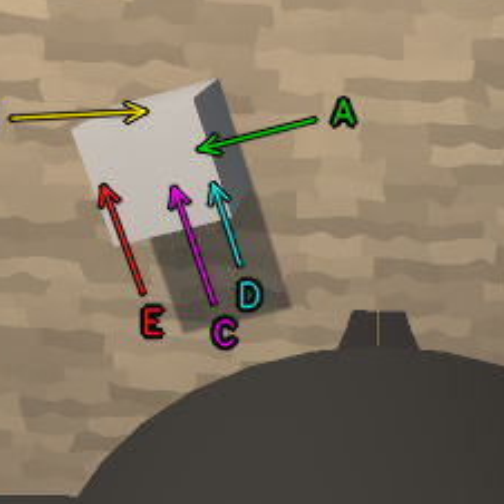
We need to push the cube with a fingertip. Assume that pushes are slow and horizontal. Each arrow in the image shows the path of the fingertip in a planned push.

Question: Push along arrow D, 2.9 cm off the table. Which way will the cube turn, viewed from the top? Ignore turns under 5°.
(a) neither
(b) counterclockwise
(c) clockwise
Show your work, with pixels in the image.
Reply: The push goes from [239, 265] to [213, 184].
In the image, it goes mostly up.
The center of mass is at [169, 158].
The push's line passes right of the center of mass.
Pushing up, right of the center of mass, turns it counterclockwise.
Answer: b
